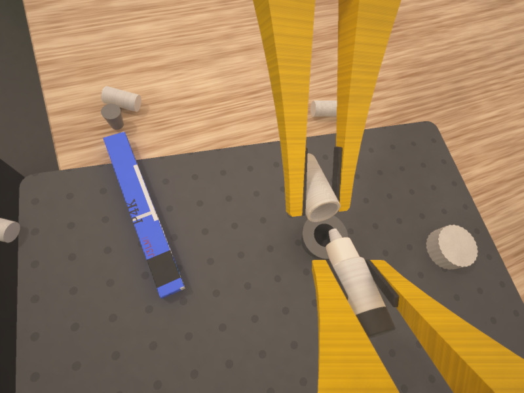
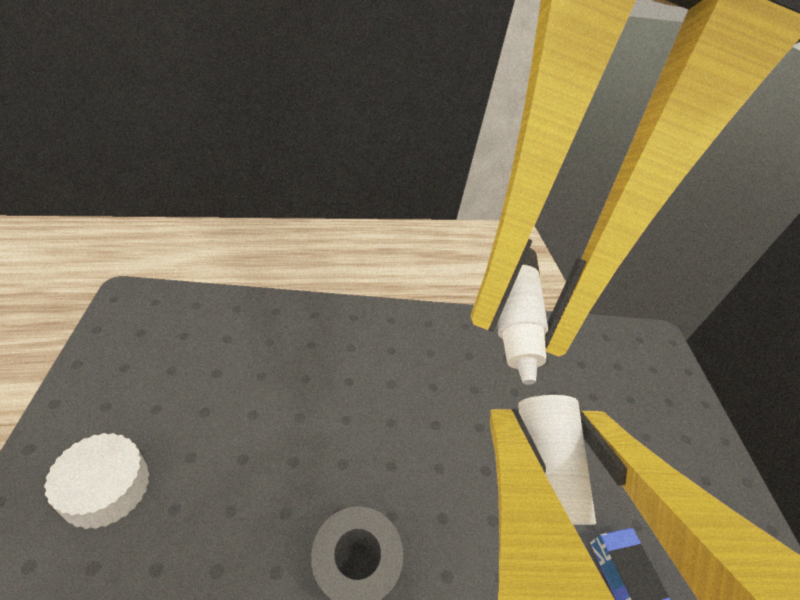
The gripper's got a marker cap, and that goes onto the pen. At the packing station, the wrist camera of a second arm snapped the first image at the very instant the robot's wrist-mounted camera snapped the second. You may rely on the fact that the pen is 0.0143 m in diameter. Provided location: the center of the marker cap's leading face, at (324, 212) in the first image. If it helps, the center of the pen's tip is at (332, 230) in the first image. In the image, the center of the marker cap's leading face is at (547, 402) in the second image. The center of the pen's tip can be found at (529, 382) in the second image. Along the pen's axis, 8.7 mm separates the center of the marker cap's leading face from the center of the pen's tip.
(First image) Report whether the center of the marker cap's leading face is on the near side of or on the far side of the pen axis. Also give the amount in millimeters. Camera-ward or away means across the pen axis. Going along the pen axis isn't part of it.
Near side, 6.1 mm
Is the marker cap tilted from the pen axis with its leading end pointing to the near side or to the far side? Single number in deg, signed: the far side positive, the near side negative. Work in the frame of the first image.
-4
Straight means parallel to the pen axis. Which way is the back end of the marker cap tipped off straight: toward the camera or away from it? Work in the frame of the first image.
The back end is tipped away from the camera.
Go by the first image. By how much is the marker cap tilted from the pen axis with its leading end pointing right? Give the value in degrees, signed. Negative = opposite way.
+3
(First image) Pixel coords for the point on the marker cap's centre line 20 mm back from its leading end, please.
(309, 183)
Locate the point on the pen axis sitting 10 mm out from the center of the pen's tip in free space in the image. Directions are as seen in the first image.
(325, 214)
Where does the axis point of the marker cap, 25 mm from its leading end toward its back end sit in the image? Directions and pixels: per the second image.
(557, 487)
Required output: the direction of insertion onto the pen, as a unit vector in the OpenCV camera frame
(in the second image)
[0.03, -0.85, 0.53]
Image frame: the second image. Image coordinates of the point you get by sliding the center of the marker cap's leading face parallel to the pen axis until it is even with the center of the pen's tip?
(543, 376)
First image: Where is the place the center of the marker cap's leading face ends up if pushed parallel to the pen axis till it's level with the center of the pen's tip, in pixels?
(330, 226)
